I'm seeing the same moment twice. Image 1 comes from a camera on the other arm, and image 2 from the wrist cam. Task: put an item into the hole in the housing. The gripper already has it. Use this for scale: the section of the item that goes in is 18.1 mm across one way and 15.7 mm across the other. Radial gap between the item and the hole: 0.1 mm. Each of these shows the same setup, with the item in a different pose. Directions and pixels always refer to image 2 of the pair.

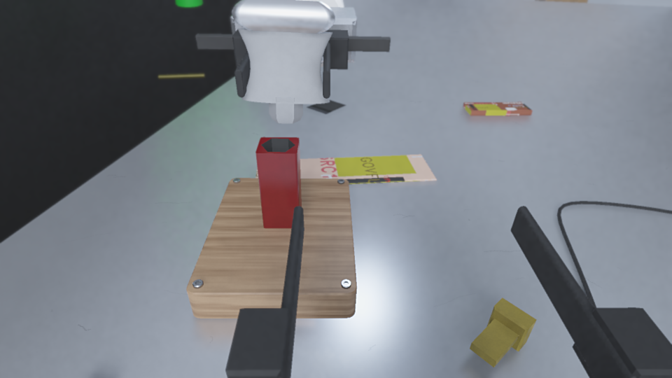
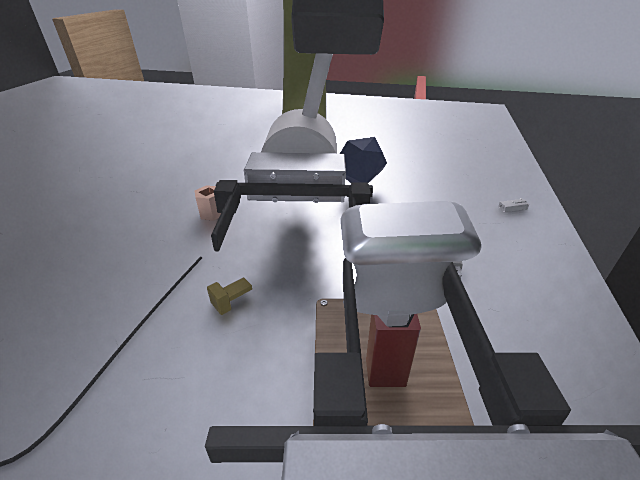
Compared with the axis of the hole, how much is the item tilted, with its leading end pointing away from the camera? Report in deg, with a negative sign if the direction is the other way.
7
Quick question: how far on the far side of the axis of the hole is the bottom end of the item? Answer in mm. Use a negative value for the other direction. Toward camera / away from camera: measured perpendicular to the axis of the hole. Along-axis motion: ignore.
-10
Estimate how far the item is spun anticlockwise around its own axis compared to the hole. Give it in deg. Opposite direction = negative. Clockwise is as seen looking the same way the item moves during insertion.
2
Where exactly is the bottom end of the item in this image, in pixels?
(392, 313)
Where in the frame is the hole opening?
(395, 314)

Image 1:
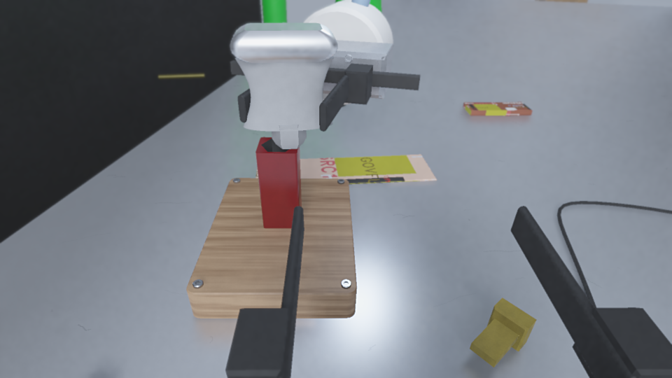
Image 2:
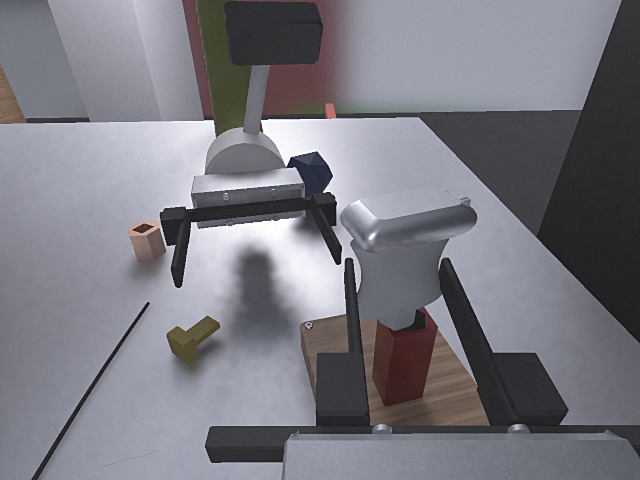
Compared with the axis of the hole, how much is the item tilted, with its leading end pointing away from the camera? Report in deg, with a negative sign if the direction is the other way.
0
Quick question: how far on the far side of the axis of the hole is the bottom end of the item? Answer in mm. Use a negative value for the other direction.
-3
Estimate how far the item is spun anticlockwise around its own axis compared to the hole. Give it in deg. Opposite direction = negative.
6
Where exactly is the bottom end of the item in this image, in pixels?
(394, 318)
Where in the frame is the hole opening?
(407, 317)

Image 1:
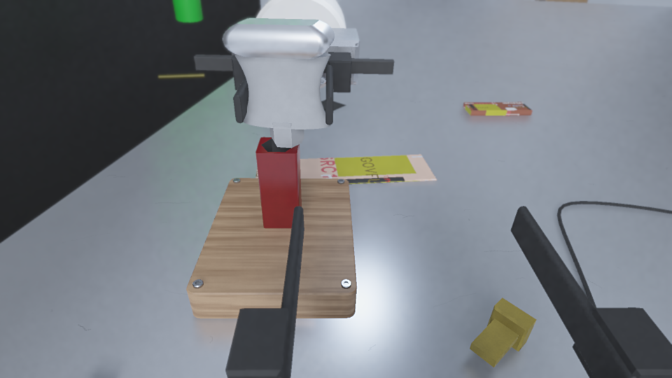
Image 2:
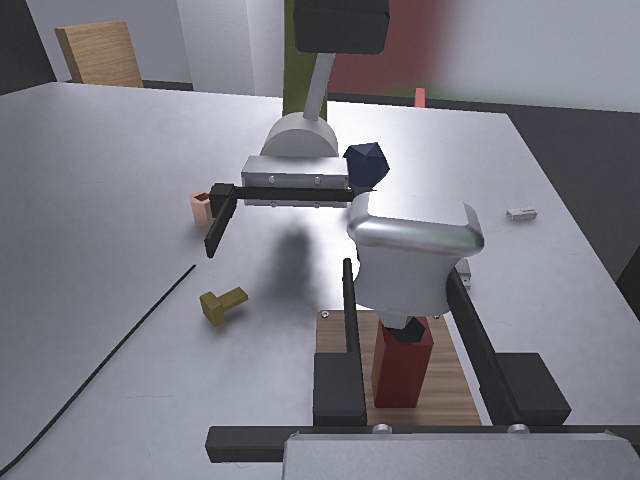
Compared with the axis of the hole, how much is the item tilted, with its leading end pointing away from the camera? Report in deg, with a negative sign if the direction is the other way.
1
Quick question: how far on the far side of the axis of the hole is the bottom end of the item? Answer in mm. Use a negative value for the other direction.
2
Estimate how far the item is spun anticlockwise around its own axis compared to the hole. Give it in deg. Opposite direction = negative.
-9
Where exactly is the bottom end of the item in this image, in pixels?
(393, 317)
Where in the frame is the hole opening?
(405, 328)

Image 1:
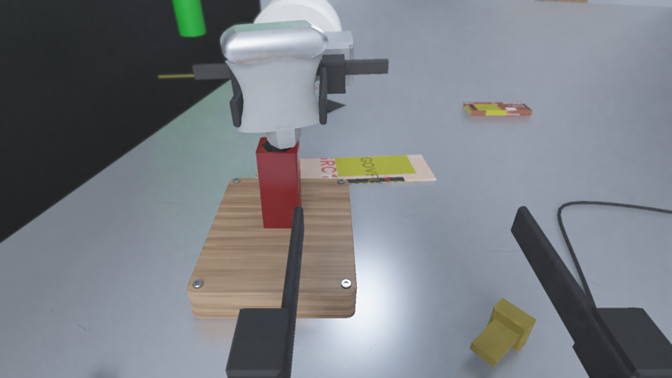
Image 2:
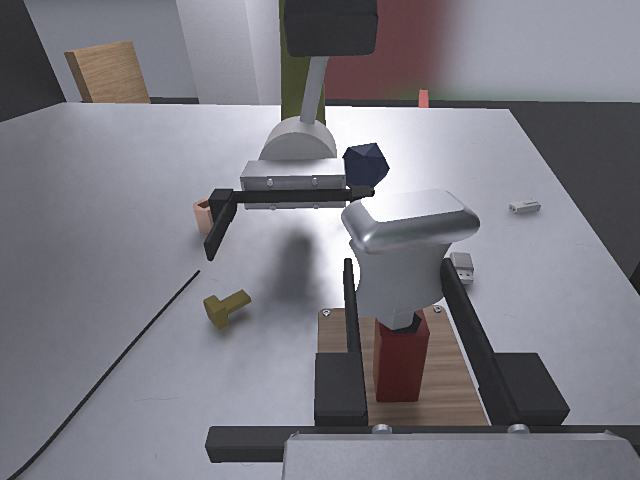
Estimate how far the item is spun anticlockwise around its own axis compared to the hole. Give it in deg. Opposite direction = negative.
15
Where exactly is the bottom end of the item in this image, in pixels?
(393, 317)
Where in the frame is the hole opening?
(401, 320)
